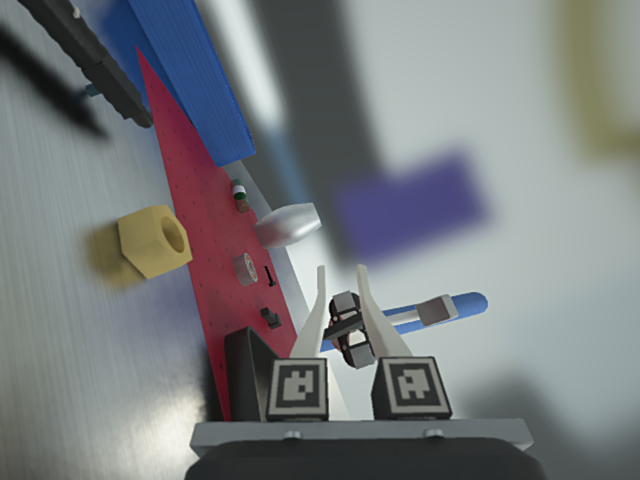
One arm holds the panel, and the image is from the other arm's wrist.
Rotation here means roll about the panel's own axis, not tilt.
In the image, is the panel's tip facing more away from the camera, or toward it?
toward

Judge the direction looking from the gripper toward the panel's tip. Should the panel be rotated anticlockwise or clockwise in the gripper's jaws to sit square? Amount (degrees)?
7° anticlockwise

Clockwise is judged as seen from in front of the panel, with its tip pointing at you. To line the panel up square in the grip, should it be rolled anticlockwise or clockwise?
clockwise

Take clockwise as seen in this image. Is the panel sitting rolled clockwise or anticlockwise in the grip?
anticlockwise

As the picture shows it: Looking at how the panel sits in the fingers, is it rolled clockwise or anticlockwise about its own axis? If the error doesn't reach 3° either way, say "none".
anticlockwise
